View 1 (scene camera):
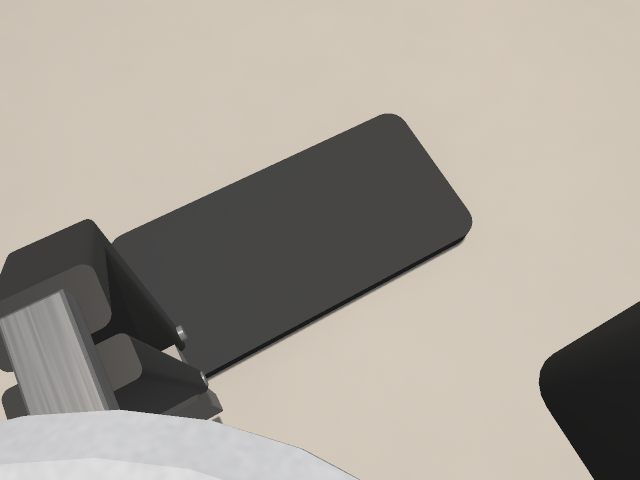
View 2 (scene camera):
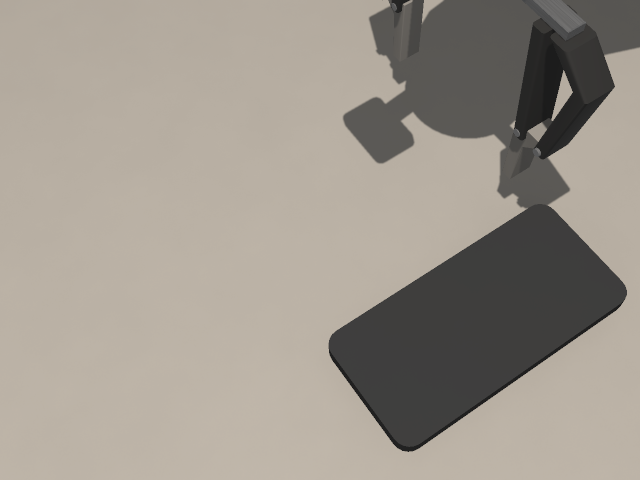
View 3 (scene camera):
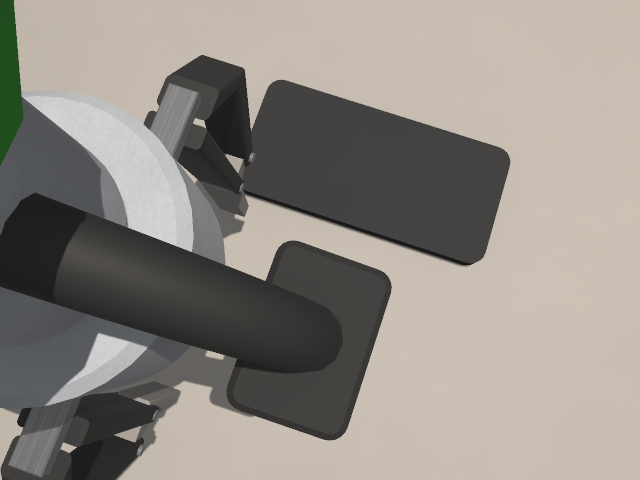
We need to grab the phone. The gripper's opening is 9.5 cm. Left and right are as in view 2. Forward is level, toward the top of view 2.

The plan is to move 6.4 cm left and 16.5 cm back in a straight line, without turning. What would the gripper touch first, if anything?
Nothing
